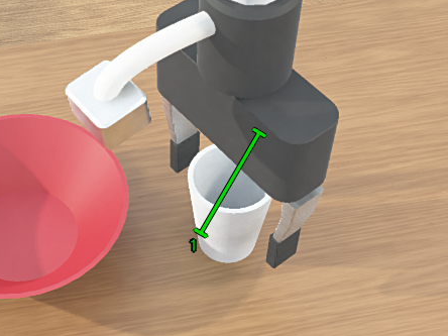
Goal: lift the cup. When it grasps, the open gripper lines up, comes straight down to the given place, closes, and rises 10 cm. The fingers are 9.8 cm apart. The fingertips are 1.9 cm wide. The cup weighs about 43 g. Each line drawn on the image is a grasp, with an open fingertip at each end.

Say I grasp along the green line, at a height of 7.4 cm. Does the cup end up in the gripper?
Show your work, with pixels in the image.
Open fingertips: [200, 233] and [259, 132]
Way in: clear.
The fingers overlap it by 0.5 cm from their tips.
Width at the pads: 6.1 cm
Once gripped, the pads press on it head-on.
Weight: about 43 g
Center of mass: [229, 210], 0.1 cm horizontally from the middle of where it's gripped
The pads can hold that.
Answer: Yes
